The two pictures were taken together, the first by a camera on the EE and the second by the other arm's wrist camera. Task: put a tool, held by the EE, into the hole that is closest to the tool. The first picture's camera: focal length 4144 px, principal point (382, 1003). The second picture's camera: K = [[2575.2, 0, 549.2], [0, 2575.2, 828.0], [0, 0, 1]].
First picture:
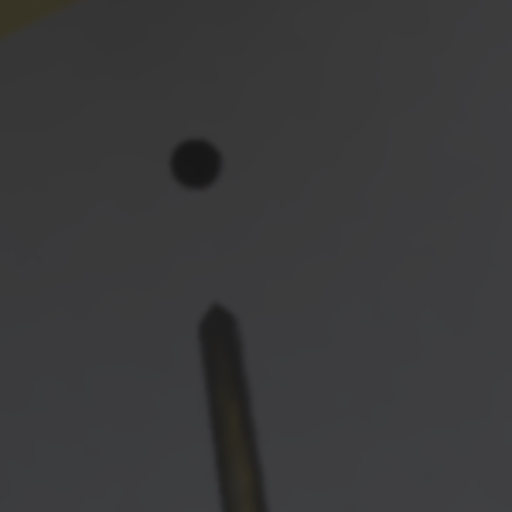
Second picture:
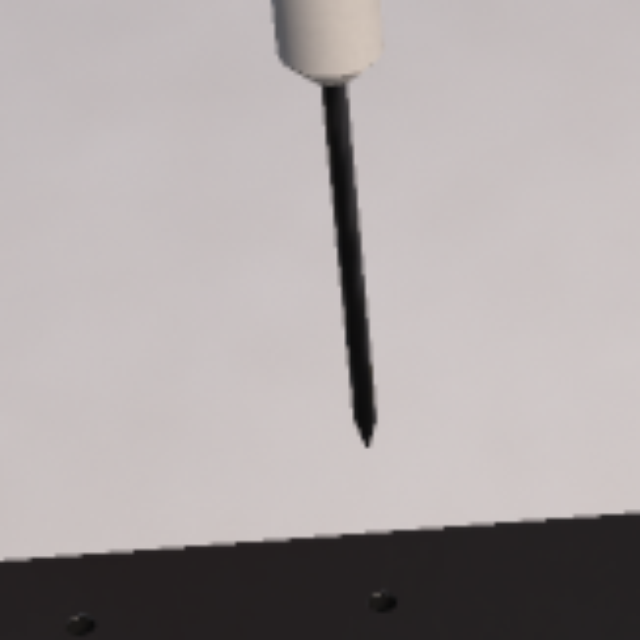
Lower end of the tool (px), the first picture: (215, 304)
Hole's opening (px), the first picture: (195, 164)
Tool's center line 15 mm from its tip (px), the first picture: (233, 428)
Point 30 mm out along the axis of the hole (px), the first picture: (227, 374)
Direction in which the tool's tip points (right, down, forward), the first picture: [-0.09, -0.53, 0.84]
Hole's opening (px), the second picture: (382, 601)
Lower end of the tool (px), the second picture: (367, 447)
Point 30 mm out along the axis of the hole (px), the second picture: (362, 348)
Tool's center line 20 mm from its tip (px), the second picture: (350, 266)
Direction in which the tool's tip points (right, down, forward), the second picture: [0.02, 0.68, 0.74]
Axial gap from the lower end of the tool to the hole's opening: 19.4 mm
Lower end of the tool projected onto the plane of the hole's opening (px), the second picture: (380, 605)
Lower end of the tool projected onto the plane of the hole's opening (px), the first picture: (195, 174)
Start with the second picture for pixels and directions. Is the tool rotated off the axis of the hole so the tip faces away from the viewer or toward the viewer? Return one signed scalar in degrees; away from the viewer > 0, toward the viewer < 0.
1
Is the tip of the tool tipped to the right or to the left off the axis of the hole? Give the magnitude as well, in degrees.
Right, 1°
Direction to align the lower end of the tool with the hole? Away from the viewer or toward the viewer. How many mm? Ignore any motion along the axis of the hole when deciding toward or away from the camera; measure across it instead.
Away, 0.5 mm
